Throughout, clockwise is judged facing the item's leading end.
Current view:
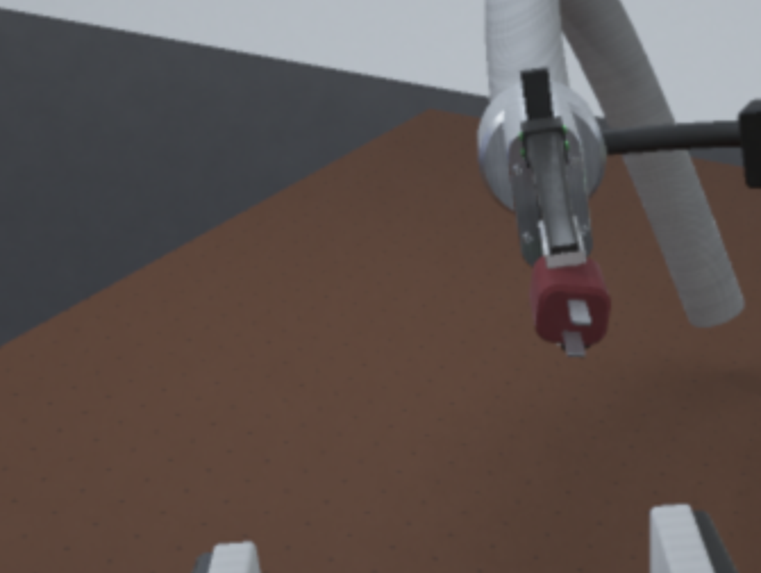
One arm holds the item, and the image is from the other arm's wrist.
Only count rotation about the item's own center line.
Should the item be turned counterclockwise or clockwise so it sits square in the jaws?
Counterclockwise
